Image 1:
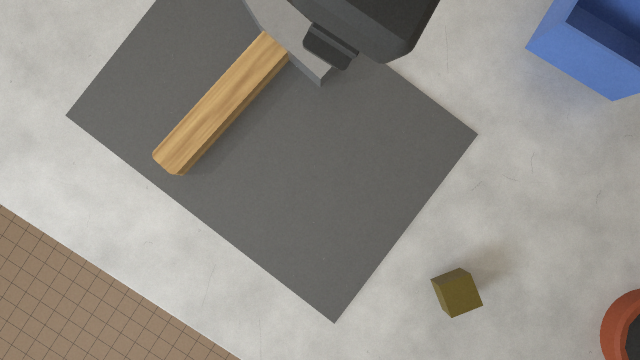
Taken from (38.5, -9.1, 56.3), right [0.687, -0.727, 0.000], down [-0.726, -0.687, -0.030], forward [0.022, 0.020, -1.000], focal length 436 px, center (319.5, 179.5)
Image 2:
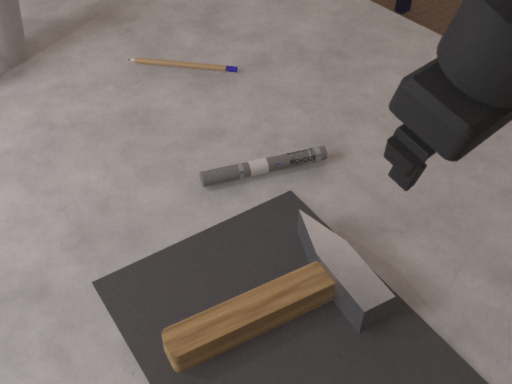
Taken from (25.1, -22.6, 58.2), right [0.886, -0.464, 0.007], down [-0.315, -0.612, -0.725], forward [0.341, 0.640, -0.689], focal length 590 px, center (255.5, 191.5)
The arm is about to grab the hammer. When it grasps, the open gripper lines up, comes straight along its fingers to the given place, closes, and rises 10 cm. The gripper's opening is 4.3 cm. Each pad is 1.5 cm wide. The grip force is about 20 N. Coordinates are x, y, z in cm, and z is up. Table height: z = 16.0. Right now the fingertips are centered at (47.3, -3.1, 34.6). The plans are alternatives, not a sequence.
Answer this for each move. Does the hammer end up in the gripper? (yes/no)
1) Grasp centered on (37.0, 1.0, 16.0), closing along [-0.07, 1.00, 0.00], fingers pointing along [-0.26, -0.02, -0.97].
no
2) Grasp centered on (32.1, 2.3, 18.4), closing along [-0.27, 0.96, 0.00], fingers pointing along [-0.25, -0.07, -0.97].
no
